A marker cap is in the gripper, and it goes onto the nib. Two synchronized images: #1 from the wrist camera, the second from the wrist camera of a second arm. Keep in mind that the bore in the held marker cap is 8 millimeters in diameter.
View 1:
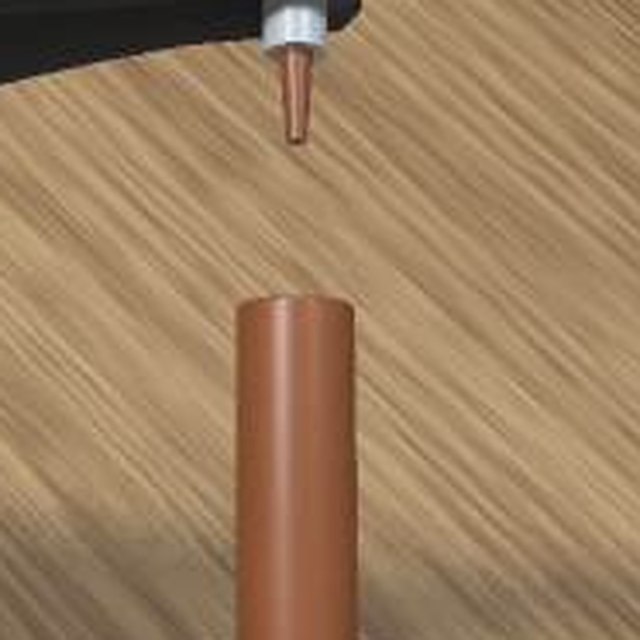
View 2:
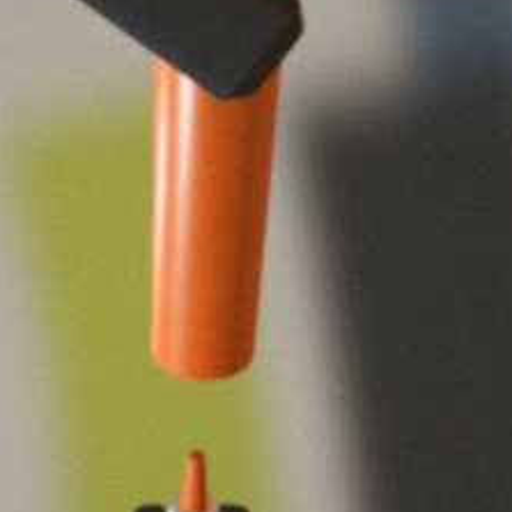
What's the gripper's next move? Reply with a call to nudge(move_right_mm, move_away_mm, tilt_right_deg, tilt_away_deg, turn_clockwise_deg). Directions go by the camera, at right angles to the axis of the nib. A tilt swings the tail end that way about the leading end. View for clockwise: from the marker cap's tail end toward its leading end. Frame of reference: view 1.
nudge(0.4, 0.0, 0, 0, 0)
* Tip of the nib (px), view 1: (296, 142)
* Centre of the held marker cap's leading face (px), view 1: (295, 305)
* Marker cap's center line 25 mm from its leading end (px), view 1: (296, 577)
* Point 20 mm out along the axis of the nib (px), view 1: (299, 348)
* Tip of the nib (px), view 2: (197, 455)
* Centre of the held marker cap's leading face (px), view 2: (202, 350)
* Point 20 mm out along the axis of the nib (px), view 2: (203, 318)
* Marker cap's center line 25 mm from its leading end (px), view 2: (214, 135)
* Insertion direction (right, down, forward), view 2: [0.00, 0.84, 0.55]
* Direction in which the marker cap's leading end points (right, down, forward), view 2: [0.00, 0.83, 0.55]
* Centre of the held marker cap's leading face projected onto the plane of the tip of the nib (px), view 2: (197, 457)
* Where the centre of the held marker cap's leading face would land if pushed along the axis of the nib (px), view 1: (293, 142)
